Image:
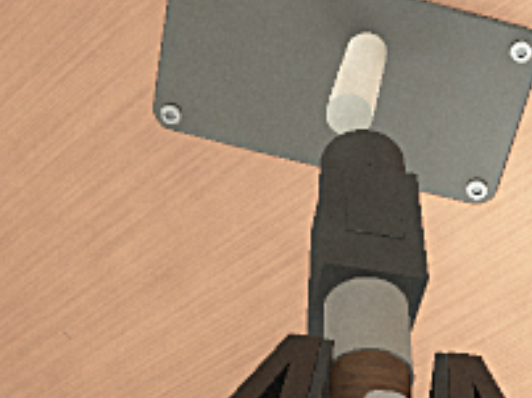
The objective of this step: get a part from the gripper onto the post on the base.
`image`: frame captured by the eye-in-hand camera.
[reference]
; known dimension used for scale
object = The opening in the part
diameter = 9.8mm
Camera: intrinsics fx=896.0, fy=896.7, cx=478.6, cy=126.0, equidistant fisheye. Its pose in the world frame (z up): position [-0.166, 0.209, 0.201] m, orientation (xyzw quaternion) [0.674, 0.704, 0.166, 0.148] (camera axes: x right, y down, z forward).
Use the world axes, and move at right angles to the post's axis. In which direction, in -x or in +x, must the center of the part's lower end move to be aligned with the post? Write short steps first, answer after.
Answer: Move right ≈ -4.8 mm, along [0.23, 0.97, 0.00]
Move away from the camera ≈ -4.9 mm, along [0.97, -0.23, 0.00]
x: -4.8 × 0.23 + -4.9 × 0.97 = -5.9 mm
So: -x

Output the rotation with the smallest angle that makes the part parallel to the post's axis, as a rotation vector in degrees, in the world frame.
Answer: [6, -5, 0]

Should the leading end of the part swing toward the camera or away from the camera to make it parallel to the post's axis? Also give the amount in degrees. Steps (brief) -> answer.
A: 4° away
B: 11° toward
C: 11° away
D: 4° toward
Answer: If it were straight, the part would be seen about 29° from end-on
It's seen about 33° from end-on
Its rear end leans 33 - 29 = 4° away from the camera, so its leading end points toward the camera
So: A

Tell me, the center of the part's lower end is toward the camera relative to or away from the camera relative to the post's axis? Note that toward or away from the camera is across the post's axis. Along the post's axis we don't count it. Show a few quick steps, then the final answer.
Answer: Leading end at (362, 164), post at (349, 115)
Gap along the axis ≈ 10.0 mm
Pushed straight on, it lands at (367, 141)
Its miss has a component of 21.6 px away from the camera
Scale that way ≈ 4.41 px/mm
Offset = 21.6 / 4.41 = 4.9 mm
So: away

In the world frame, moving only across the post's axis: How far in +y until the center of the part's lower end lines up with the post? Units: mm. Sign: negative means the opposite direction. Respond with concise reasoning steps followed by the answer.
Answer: Move right ≈ -4.8 mm, along [0.23, 0.97, 0.00]
Move away from the camera ≈ -4.9 mm, along [0.97, -0.23, 0.00]
y: -4.8 × 0.97 + -4.9 × -0.23 = -3.5 mm
So: -3.5

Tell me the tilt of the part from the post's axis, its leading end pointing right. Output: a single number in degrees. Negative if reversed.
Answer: -7

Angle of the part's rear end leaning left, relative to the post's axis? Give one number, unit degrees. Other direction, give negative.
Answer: -7

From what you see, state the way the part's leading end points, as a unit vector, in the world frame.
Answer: [-0.09, -0.11, -0.99]

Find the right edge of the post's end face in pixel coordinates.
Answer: (372, 120)

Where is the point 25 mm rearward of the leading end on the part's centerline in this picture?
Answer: (364, 245)

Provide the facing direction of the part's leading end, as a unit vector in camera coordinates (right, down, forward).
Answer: [-0.12, -0.52, 0.85]

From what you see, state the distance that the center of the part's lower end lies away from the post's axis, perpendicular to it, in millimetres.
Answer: 6.9
